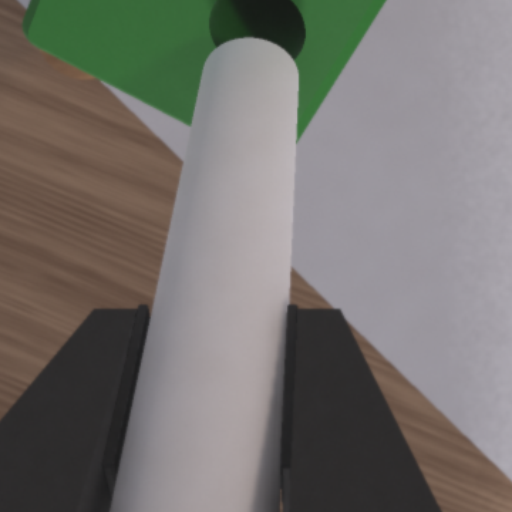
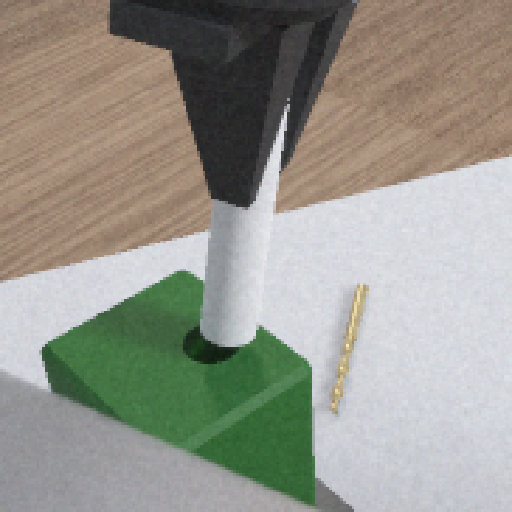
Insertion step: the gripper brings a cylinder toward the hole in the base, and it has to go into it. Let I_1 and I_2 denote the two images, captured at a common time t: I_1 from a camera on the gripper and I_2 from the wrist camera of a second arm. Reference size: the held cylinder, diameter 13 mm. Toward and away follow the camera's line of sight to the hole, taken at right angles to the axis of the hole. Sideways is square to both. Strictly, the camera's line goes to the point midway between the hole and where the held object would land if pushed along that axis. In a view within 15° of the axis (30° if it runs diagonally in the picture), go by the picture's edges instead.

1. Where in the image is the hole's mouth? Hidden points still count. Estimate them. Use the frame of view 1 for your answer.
[256, 29]
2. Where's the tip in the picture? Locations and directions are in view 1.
[251, 72]
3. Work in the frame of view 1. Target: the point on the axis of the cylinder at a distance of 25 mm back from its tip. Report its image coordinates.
[234, 207]
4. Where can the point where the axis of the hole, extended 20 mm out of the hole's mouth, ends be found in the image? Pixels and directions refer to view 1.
[219, 105]
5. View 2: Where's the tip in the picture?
[227, 332]
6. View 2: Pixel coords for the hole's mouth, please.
[211, 342]
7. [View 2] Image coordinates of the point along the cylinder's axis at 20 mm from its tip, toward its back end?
[236, 260]
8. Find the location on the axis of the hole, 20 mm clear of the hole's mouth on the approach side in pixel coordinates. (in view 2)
[204, 277]
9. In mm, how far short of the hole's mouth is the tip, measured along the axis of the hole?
4.5 mm
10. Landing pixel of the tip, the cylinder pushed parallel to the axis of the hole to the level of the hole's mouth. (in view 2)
[229, 347]
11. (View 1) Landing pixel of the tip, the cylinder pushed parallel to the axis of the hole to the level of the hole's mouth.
[258, 57]
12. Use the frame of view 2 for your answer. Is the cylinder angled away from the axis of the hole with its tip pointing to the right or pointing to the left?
left
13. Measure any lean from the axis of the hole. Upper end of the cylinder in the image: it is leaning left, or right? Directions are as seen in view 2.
right
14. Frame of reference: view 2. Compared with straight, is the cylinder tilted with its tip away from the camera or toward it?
It's tilted with its tip toward the camera.
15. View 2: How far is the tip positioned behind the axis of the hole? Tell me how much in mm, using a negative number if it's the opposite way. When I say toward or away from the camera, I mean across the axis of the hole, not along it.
-2.0
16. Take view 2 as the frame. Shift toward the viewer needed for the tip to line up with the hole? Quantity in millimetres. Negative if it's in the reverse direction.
-2.0
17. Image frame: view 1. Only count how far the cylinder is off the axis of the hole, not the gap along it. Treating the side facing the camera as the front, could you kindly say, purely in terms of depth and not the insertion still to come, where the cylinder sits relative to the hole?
Behind it
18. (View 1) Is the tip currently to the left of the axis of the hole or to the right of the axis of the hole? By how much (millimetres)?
1.9 mm right
